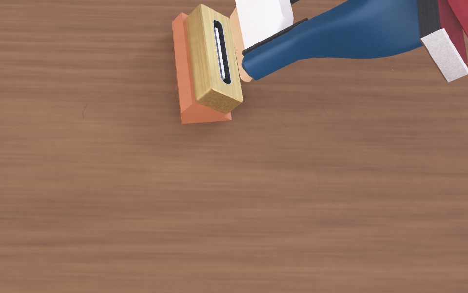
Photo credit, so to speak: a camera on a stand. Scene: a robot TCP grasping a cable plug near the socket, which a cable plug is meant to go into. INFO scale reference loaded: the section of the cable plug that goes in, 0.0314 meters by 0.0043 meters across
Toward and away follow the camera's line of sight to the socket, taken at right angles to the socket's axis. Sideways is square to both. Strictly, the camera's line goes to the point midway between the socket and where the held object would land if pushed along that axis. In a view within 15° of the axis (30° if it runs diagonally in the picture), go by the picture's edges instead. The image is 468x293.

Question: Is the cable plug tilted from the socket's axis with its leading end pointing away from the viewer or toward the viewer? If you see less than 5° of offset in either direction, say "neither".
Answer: away
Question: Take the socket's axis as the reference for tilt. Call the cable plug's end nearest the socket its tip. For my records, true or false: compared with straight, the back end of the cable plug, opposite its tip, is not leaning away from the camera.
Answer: True
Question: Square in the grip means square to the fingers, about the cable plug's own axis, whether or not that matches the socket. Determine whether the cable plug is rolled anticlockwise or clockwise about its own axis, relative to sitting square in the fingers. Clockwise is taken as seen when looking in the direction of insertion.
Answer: anticlockwise
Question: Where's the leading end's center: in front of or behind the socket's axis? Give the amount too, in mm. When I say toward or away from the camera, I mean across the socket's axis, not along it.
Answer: in front, 13 mm
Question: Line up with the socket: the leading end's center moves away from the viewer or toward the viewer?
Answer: away
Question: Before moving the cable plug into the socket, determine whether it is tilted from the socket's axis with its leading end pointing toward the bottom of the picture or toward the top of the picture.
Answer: down
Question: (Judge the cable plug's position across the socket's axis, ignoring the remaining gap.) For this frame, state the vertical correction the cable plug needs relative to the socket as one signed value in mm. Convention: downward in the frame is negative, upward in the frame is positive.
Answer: +3 mm
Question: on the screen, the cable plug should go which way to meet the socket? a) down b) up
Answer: b
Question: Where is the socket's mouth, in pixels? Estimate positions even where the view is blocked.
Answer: (221, 51)
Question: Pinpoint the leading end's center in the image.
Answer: (239, 47)
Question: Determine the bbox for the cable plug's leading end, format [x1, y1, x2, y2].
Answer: [228, 15, 250, 82]
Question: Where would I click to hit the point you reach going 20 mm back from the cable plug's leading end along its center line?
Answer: (267, 10)
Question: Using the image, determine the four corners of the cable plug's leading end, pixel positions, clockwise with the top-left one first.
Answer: (228, 15), (238, 18), (250, 82), (240, 80)
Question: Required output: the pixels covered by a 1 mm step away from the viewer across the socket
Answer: 1.4
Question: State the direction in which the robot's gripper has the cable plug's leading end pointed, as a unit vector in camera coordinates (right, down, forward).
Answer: [-0.47, 0.53, 0.70]
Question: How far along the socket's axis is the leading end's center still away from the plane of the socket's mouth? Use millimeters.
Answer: 15 mm
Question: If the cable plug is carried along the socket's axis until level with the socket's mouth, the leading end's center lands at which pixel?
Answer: (213, 70)
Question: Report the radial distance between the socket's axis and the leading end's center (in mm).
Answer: 14 mm
